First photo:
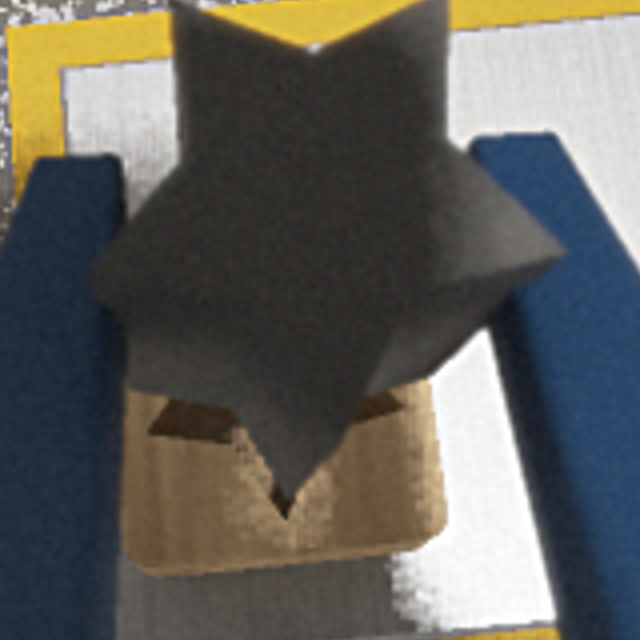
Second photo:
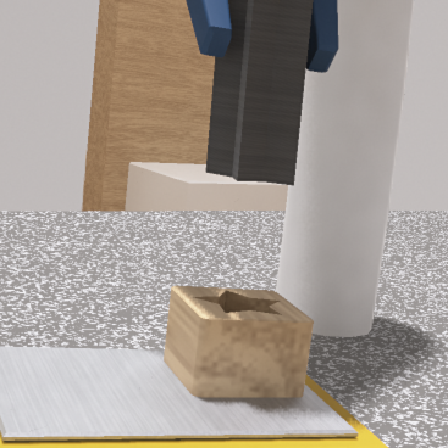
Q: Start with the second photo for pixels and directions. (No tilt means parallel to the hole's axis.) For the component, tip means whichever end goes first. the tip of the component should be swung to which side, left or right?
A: left
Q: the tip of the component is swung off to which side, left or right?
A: right
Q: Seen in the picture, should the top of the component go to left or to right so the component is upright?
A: right
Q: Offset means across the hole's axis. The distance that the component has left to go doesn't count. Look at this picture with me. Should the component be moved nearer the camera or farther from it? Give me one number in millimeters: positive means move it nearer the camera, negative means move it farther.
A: +1.2 mm
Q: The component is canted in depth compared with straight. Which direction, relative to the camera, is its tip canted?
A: Toward the camera
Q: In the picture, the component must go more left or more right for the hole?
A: More right
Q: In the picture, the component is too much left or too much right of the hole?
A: Too much left
